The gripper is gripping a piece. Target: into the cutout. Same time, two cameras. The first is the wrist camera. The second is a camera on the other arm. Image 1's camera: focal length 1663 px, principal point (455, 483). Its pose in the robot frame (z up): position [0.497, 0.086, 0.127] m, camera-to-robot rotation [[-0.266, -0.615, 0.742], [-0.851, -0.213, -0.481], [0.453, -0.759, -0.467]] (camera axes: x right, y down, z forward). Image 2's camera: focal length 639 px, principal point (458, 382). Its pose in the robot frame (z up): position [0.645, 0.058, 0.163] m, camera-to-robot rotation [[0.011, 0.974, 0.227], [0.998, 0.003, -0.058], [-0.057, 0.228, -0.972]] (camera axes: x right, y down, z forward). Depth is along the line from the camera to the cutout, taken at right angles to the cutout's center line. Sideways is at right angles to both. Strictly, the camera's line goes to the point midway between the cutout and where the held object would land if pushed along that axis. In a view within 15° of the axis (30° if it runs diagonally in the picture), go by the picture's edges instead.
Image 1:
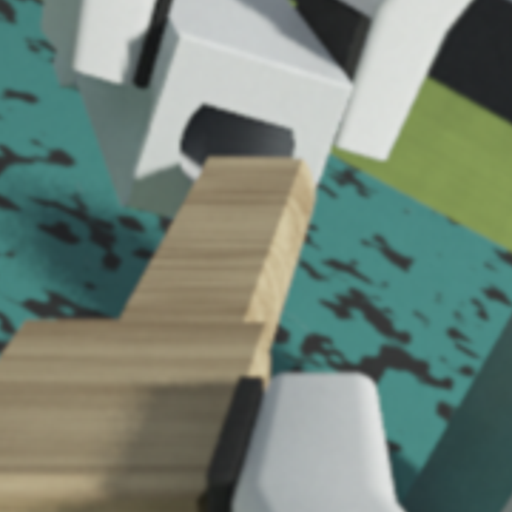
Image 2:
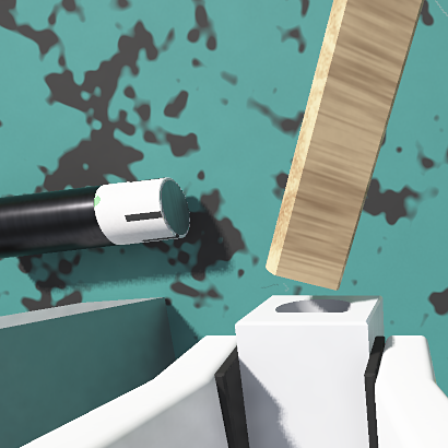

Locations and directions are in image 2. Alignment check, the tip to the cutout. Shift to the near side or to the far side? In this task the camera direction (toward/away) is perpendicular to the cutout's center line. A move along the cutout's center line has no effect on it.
Near side
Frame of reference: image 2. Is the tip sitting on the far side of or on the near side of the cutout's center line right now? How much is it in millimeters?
Far side, 2.9 mm
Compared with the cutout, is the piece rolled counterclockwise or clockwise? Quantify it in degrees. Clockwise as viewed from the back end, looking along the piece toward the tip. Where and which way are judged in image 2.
Counterclockwise, 22 deg
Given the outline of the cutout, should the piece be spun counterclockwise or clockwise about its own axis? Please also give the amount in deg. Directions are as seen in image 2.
Clockwise, 22 deg
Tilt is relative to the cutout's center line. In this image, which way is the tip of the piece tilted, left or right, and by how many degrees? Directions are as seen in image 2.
Left, 19 degrees
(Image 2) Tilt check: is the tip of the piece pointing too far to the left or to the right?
left
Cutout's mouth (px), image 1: (237, 147)
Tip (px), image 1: (257, 189)
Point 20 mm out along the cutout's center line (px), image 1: (278, 221)
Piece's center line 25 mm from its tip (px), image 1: (224, 267)
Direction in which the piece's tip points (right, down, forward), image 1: [0.02, -0.44, 0.90]
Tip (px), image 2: (303, 277)
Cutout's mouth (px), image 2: (315, 307)
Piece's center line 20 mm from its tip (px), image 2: (336, 154)
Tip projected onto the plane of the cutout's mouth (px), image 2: (305, 304)
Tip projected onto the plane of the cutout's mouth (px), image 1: (249, 174)
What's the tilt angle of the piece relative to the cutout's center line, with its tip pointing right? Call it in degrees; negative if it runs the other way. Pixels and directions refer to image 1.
14
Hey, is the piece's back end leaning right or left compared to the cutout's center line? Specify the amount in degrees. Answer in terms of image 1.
Left, 14 deg
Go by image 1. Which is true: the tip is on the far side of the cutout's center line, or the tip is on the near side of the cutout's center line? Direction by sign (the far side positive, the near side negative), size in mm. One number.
3.3
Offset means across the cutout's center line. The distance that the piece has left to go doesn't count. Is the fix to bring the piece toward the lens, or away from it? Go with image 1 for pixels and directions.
Toward the lens, 3.3 mm.
